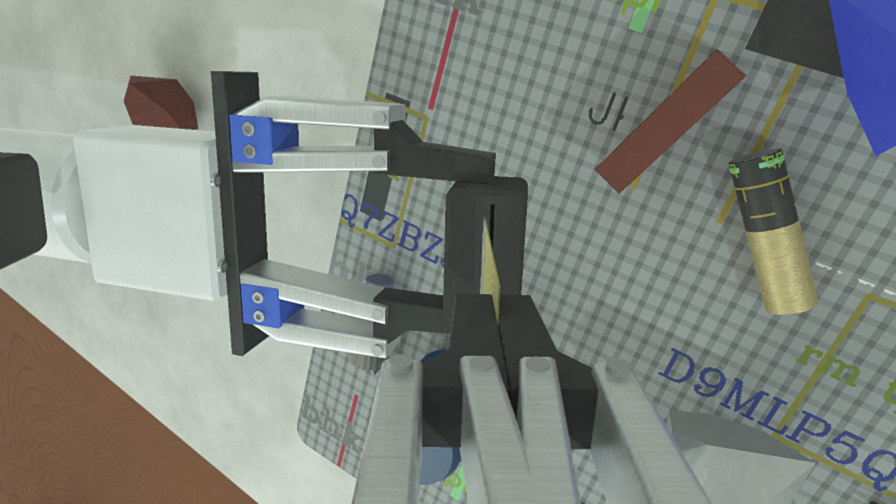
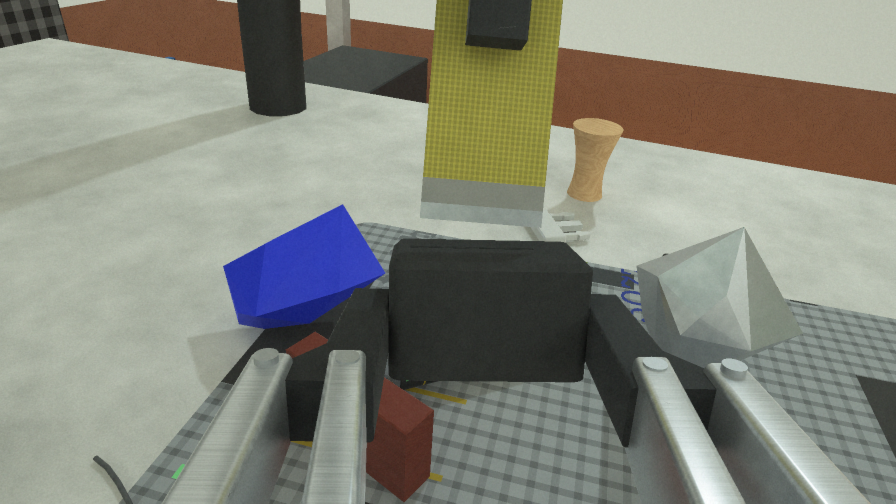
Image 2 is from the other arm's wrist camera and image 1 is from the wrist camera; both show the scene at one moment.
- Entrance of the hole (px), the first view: (490, 249)
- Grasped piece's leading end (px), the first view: (482, 261)
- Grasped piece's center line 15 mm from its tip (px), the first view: (485, 279)
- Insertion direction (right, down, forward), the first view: [0.14, -0.29, 0.95]
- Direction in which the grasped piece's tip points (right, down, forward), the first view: [0.00, -0.35, 0.94]
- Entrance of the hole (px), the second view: (471, 247)
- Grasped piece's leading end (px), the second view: (480, 222)
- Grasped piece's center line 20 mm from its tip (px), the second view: (487, 140)
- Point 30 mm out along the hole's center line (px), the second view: (476, 125)
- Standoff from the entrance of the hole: 6.8 mm
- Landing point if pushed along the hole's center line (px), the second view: (479, 249)
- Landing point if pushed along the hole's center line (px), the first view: (484, 254)
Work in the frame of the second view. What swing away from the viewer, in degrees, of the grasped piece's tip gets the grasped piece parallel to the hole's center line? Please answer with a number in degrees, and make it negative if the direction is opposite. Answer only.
+8.6
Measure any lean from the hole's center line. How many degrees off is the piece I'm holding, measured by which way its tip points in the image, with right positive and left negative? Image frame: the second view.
-2.6°
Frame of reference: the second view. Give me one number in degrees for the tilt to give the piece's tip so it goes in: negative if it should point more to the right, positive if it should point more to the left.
-2.6°
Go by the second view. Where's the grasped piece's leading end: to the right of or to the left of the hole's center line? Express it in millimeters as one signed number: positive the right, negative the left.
+2.1
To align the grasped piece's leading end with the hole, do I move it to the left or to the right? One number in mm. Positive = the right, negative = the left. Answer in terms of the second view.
-2.1
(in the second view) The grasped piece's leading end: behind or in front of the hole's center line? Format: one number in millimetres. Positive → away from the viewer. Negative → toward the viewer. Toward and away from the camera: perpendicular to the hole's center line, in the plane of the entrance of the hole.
-1.9
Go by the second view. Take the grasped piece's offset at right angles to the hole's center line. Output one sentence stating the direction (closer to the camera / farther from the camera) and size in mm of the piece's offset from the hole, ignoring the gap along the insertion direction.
The piece is 1.9 mm closer to the camera.
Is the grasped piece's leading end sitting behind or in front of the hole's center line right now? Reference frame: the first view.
Behind
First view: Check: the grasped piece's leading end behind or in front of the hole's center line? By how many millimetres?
2.3 mm behind
